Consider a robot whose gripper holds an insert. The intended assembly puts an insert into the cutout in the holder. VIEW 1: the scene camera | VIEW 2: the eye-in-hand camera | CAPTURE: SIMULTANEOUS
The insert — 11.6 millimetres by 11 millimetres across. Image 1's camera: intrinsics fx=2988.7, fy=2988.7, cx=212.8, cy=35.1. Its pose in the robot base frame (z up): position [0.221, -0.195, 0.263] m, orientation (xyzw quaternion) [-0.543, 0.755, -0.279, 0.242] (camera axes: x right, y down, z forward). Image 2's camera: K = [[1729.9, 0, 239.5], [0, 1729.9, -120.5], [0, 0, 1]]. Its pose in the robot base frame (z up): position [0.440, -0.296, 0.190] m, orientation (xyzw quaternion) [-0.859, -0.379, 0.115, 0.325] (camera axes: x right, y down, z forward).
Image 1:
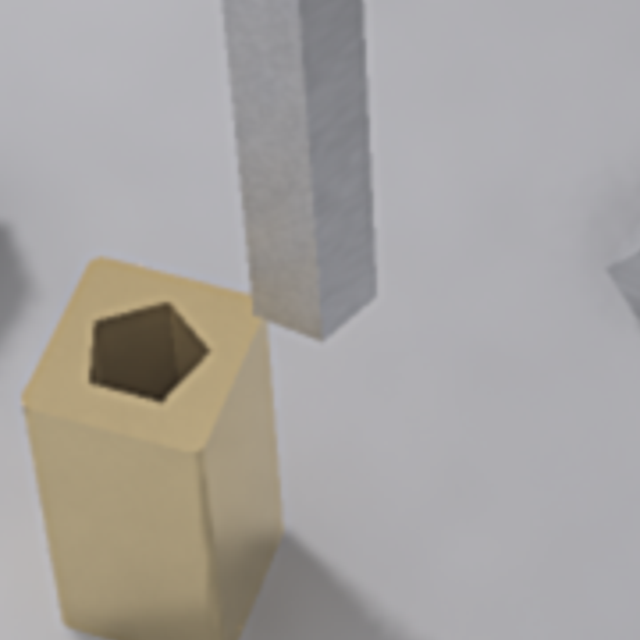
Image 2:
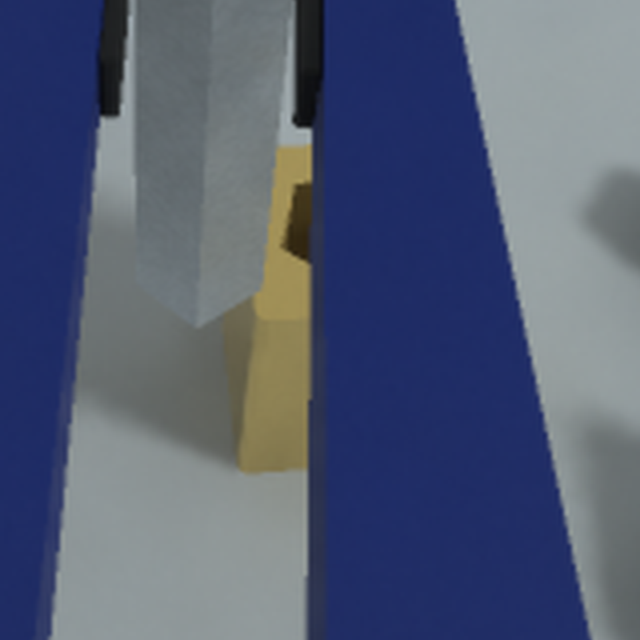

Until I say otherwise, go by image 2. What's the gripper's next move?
Twist the insert 8 degrees anticlockwise, as seen from its rear end. Move the insert 12.6 mm to the right and 10.0 mm away from the viewer. Then push it straight in.
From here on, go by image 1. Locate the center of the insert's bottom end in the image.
(312, 289)
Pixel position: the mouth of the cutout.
(144, 351)
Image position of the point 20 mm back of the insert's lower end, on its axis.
(301, 152)
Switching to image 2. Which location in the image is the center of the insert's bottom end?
(199, 268)
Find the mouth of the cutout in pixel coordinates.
(338, 226)
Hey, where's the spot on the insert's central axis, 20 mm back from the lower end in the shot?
(205, 149)
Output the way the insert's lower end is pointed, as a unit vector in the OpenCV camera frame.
[-0.04, 0.67, 0.74]
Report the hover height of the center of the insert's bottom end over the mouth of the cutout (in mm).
6.6 mm
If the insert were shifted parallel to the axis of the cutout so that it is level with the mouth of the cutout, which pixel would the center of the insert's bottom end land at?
(197, 301)
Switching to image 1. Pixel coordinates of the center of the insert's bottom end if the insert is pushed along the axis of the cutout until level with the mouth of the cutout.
(314, 333)
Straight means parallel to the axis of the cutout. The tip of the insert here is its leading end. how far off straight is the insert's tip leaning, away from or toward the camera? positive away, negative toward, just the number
+2°
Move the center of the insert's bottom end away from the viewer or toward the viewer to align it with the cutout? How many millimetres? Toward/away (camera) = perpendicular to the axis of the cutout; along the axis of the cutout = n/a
Toward, 0.3 mm
